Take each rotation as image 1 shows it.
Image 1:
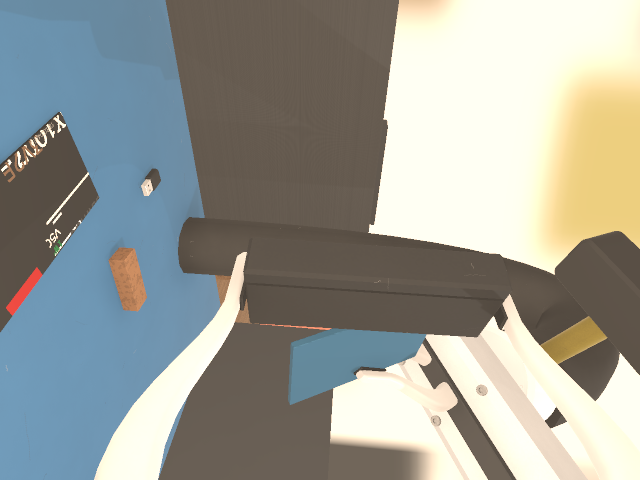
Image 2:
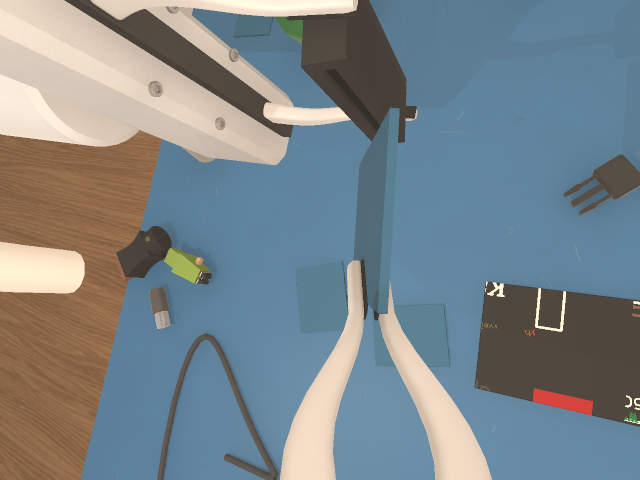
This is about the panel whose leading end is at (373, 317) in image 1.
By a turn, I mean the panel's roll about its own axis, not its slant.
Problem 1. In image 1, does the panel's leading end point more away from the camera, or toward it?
Toward
